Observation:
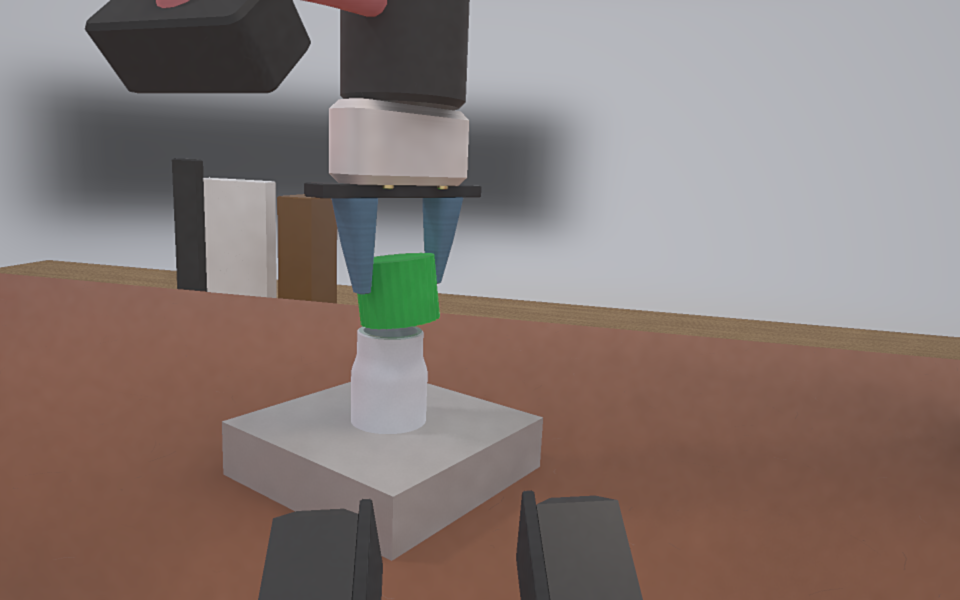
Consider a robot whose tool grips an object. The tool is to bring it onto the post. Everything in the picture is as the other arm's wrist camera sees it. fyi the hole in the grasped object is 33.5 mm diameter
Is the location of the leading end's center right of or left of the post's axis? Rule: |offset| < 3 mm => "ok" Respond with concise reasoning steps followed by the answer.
Leading end at [400, 320], post at [390, 330]
Gap along the axis ≈ 6.5 mm
Pushed straight on, it lands at [400, 333]
Its miss has a component of 9.8 px right
Scale that way ≈ 2.04 px/mm
Offset = 9.8 / 2.04 = 4.8 mm
=> right
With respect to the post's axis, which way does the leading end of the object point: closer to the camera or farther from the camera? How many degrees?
2 degrees closer
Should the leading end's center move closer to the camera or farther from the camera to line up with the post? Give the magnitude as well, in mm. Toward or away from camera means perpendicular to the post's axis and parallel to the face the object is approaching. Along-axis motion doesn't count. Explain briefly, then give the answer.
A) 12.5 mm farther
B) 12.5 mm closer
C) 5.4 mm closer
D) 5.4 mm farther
Leading end at [400, 320], post at [390, 330]
Gap along the axis ≈ 6.5 mm
Pushed straight on, it lands at [400, 333]
Its miss has a component of 2.7 px closer to the camera
Scale that way ≈ 0.5 px/mm
Offset = 2.7 / 0.5 = 5.4 mm
=> D
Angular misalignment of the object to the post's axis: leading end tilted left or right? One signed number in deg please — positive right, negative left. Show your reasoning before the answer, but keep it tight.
Leading end at [400, 320]
30 mm back along its center line: [394, 259]
If it were straight, that would be at [402, 259]
The difference has a component of 7.8 px left
At about 2.1 px/mm, that's 7.8 / 2.1 = 3.7 mm
Its back end leans asin(3.7 / 30) = 7° that way, so its leading end points right
=> 7
